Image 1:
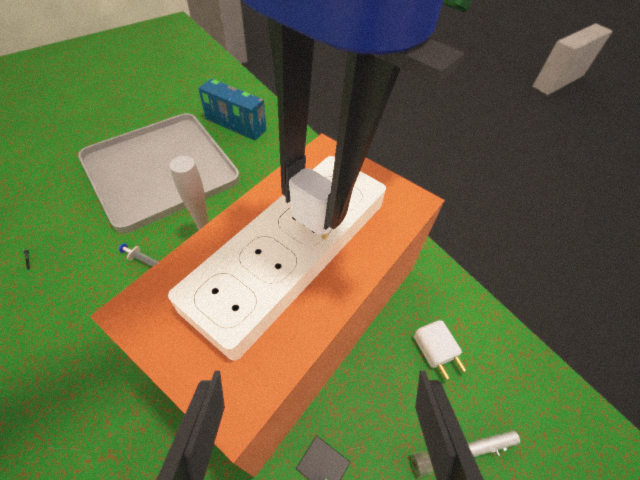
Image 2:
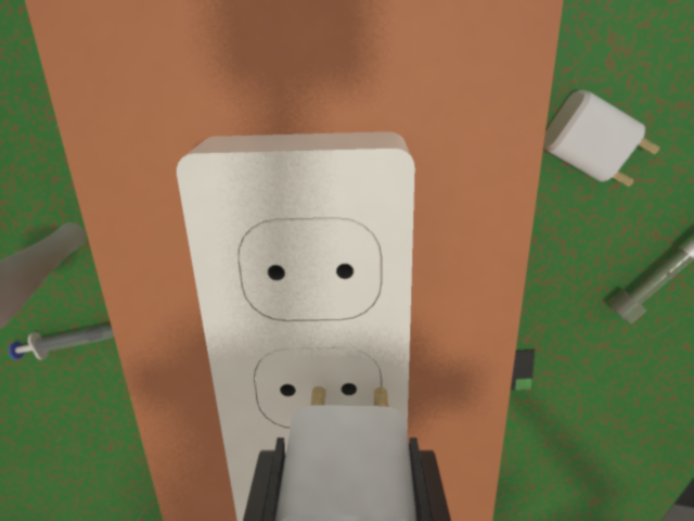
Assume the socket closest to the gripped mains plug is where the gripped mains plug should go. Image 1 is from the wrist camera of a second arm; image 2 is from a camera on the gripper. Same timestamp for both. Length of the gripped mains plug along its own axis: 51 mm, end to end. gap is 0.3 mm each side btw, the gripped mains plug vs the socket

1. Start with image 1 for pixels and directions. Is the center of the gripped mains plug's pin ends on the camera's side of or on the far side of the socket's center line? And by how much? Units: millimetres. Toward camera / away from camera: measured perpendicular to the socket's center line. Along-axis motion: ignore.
Camera's side, 6 mm
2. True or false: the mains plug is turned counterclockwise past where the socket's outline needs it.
False
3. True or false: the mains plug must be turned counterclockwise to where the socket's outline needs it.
True
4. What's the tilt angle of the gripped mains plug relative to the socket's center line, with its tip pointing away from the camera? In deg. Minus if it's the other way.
2
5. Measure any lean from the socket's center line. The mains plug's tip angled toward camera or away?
away
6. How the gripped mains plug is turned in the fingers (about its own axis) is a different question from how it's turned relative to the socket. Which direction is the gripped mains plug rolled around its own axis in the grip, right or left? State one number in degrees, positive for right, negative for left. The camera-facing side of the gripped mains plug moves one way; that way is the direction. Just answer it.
0
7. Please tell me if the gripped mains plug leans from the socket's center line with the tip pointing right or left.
Right
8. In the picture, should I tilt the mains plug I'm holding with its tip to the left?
Yes
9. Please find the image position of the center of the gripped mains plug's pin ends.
(314, 230)
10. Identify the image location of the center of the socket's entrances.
(305, 224)
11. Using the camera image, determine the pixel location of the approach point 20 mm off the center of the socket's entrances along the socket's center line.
(305, 206)
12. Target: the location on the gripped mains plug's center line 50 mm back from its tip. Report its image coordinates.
(314, 185)
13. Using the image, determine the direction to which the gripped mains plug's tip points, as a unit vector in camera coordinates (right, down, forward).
[0.00, 0.56, 0.83]
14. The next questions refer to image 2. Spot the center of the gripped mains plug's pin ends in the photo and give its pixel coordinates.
(349, 390)
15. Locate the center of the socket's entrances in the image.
(318, 389)
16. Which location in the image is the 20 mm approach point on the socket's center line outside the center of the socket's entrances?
(313, 437)
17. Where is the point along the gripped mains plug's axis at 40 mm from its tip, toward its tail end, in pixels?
(346, 507)
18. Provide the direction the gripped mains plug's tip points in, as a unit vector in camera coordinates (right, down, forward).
[0.02, -0.47, 0.88]
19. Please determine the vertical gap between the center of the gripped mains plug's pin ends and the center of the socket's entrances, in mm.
0 mm
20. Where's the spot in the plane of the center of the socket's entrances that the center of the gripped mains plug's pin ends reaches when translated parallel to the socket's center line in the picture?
(349, 390)
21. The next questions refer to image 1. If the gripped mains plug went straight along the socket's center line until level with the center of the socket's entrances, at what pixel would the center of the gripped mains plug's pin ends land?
(314, 230)
